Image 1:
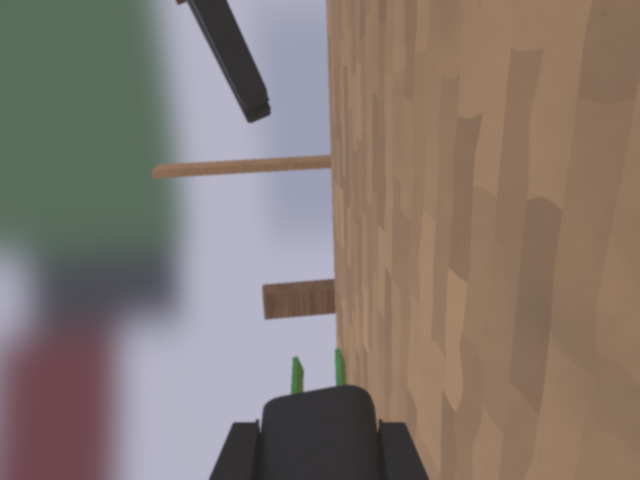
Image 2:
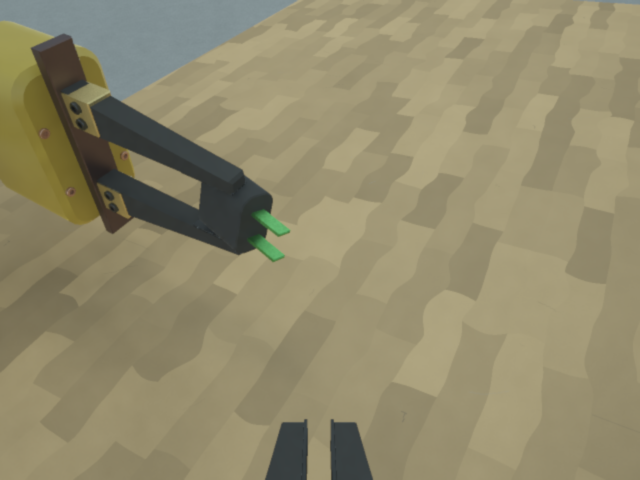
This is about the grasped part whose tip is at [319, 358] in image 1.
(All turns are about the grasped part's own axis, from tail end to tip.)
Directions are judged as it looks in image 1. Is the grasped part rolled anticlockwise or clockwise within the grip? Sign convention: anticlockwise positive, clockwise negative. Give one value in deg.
16

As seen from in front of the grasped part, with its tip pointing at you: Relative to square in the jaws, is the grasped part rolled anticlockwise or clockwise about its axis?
Clockwise
